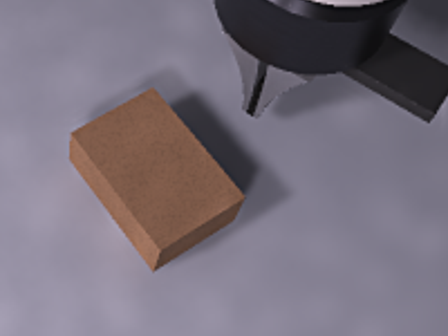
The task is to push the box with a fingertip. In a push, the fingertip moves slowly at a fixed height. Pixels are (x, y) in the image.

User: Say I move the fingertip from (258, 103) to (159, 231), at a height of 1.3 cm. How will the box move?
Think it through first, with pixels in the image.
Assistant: In the image, it goes mostly down.
The center of mass is at (153, 177).
The push's line passes right of the center of mass.
Pushing down, right of the center of mass, turns it clockwise.
Answer: It slides, and turns clockwise by about 55° (seen from above).
